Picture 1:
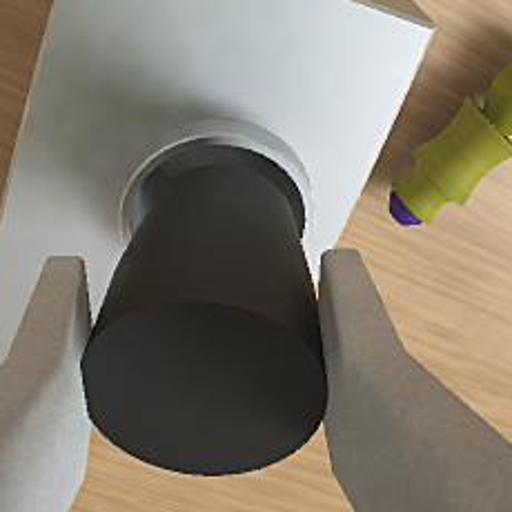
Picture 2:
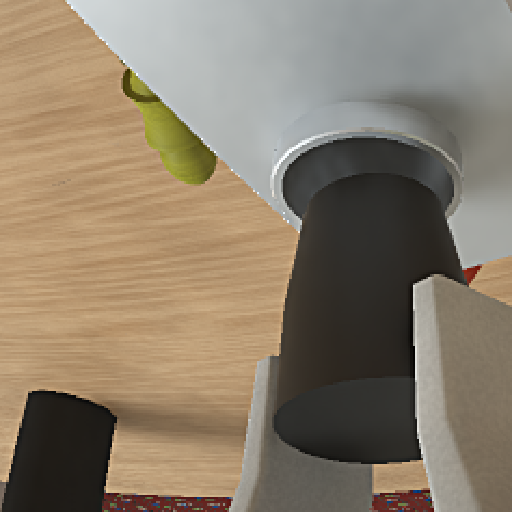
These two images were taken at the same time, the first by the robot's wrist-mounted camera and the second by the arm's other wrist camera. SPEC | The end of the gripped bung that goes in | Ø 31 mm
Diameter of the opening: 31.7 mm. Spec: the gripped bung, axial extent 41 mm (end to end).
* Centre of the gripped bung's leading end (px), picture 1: (221, 227)
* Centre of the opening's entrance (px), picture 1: (217, 223)
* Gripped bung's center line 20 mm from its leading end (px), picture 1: (213, 299)
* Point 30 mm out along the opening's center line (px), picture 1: (224, 330)
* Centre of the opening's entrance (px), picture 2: (367, 192)
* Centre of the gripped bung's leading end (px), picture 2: (374, 219)
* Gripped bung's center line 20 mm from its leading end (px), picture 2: (378, 311)
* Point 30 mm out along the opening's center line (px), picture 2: (364, 339)
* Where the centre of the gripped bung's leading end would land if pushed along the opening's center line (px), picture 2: (374, 198)
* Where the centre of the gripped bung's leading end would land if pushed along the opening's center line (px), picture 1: (220, 213)
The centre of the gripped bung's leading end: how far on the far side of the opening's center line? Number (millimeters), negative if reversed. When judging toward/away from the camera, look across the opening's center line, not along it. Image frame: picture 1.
-2
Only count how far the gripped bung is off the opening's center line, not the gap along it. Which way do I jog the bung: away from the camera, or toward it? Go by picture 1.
away
